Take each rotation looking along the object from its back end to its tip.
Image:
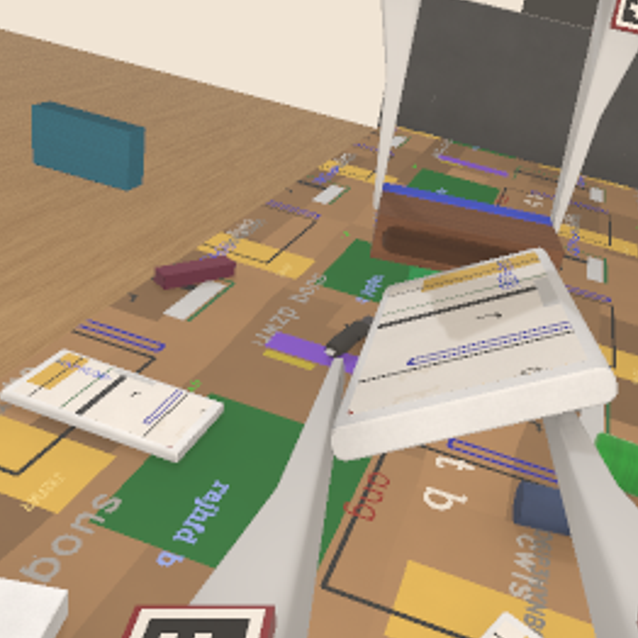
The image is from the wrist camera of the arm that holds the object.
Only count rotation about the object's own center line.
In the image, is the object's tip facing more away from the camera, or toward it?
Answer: Away

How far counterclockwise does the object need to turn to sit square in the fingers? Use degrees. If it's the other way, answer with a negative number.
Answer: -15
